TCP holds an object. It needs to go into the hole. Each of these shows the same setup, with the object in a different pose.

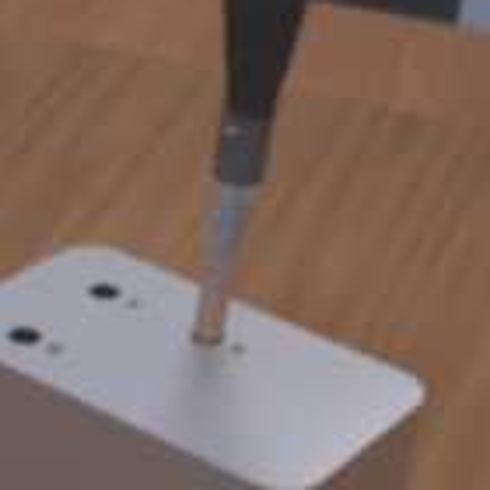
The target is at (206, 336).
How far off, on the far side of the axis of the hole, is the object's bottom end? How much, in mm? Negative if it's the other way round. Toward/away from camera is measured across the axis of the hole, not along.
0
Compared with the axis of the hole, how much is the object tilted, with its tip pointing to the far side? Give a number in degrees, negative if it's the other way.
1
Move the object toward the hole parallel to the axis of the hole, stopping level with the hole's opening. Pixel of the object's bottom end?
(207, 336)
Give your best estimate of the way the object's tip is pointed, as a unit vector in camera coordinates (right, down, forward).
[-0.15, 0.87, 0.48]

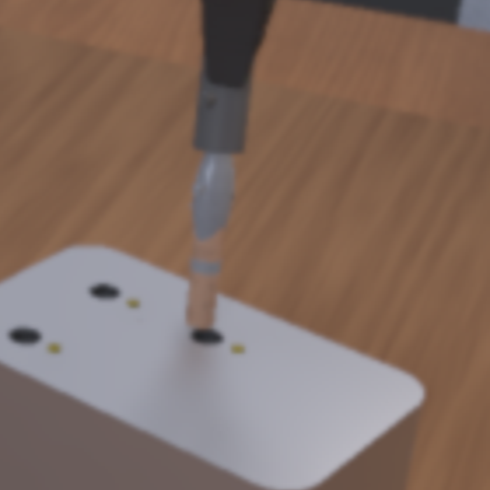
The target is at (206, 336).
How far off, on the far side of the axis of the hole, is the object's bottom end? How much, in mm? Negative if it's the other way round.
2
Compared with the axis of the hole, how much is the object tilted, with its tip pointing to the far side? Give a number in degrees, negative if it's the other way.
-13
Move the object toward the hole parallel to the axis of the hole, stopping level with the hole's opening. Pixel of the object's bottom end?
(198, 327)
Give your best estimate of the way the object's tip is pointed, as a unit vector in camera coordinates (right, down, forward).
[-0.10, 0.96, 0.25]

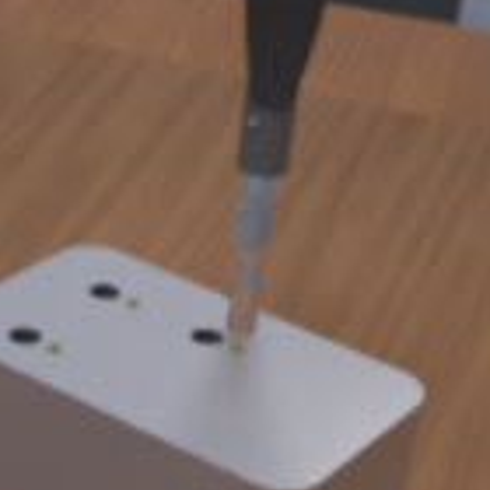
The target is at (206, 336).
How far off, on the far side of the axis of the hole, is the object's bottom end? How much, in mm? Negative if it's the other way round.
3
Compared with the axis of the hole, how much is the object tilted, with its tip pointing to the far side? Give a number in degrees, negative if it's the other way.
-1
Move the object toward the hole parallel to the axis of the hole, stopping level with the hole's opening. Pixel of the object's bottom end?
(240, 329)
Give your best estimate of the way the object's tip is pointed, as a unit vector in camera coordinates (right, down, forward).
[-0.10, 0.89, 0.45]

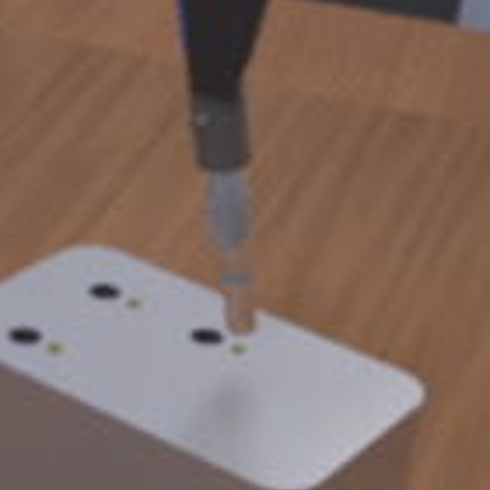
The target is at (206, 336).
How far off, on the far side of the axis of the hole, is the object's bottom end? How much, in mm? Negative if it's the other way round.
-6
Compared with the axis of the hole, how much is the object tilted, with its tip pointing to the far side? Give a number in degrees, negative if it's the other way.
2
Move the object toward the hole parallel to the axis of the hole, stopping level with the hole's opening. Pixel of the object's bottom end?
(237, 362)
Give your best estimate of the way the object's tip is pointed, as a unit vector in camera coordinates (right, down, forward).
[0.11, 0.88, 0.47]

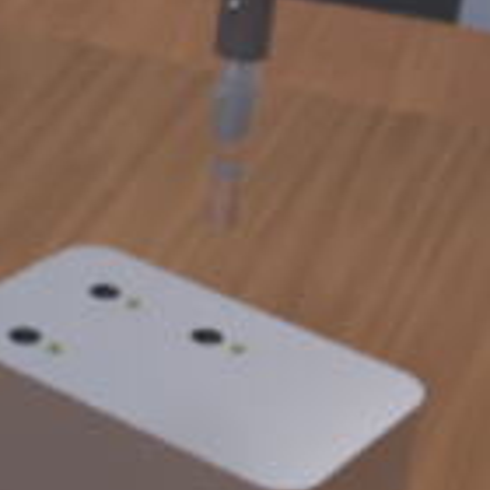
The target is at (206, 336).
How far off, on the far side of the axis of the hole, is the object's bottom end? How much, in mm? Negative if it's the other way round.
0
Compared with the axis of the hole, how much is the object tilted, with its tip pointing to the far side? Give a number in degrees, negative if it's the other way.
0
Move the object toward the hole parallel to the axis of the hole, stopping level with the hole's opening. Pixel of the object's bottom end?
(206, 336)
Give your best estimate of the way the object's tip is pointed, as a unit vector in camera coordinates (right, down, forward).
[-0.09, 0.88, 0.46]

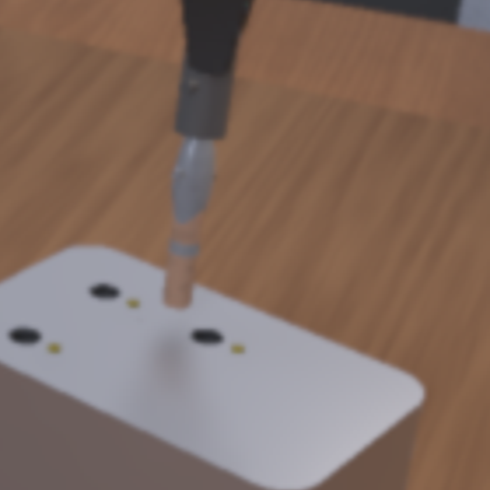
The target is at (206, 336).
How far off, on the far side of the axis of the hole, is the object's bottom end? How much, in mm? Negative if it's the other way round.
3
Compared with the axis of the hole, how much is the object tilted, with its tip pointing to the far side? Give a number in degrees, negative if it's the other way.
-7
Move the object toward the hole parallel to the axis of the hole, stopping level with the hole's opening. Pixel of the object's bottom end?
(174, 323)
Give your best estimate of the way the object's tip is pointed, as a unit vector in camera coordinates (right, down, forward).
[-0.12, 0.93, 0.35]

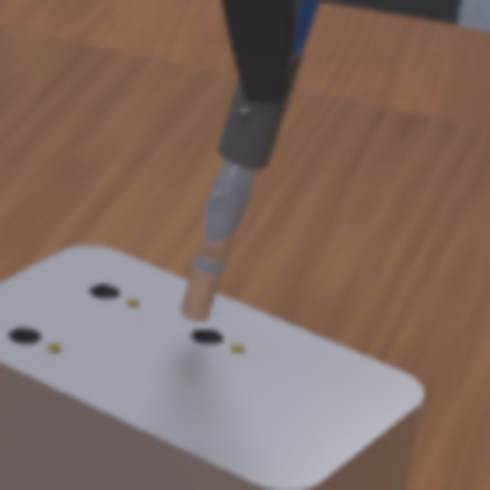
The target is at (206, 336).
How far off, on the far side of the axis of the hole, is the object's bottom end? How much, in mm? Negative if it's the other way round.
0
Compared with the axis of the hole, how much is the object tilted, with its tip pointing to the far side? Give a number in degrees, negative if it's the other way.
1
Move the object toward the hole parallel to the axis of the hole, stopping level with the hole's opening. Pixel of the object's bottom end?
(191, 334)
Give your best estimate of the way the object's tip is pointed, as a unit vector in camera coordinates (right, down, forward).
[-0.25, 0.85, 0.47]

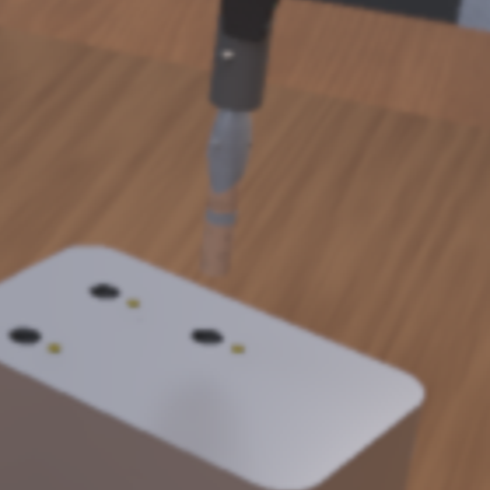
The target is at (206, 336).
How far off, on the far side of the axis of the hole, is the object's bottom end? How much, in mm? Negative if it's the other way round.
0
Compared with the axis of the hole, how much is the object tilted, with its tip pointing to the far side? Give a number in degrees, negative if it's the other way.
0
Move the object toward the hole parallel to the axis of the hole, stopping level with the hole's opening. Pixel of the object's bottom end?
(206, 336)
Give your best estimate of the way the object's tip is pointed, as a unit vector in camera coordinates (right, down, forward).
[-0.10, 0.88, 0.46]
